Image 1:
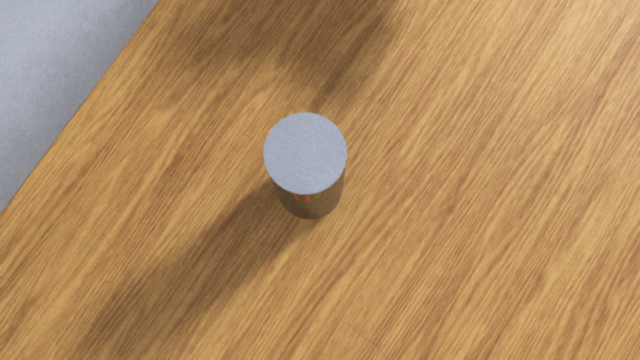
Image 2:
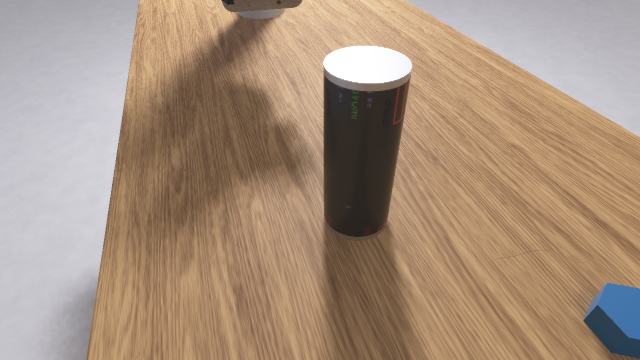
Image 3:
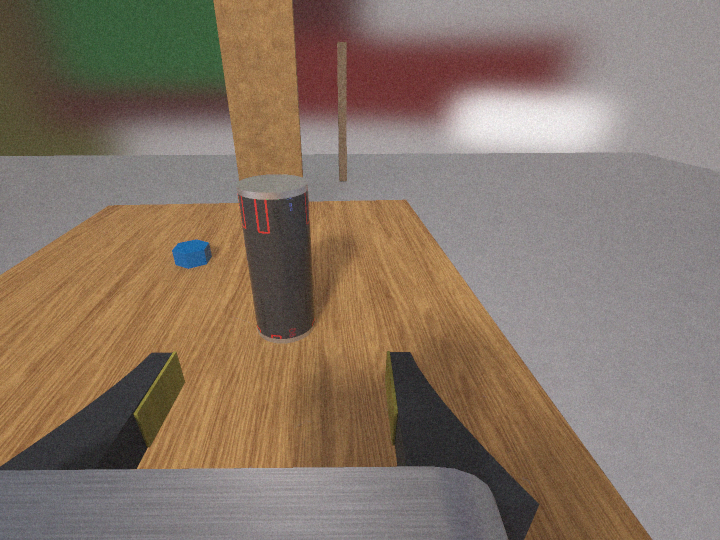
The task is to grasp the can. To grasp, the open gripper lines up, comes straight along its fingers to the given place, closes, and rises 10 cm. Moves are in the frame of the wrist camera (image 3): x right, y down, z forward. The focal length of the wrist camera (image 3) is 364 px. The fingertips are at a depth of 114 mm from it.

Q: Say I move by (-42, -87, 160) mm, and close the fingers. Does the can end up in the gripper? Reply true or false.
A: true
